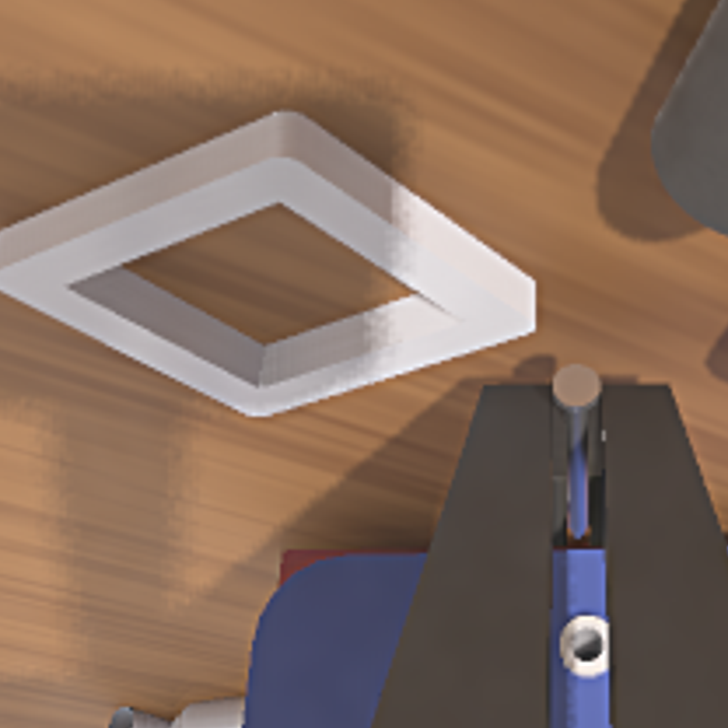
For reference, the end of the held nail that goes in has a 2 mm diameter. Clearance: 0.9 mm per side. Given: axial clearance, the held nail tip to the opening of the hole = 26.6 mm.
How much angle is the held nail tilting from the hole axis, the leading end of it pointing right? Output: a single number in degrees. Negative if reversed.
-3
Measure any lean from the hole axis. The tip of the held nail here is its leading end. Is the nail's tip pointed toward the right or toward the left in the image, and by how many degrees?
Toward the left, 3°
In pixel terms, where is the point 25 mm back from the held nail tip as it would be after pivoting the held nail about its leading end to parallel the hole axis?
(567, 443)
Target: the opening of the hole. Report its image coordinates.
(587, 644)
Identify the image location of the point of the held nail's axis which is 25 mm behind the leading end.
(576, 408)
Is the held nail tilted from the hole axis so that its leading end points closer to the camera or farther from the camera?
closer
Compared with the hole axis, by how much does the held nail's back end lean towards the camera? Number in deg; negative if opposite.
-8
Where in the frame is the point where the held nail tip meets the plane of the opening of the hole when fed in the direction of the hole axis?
(587, 616)
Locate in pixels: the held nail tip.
(578, 538)
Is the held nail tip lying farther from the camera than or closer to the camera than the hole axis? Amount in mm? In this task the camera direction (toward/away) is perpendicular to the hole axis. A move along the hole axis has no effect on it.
farther, 3 mm
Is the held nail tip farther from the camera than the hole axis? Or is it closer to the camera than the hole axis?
farther
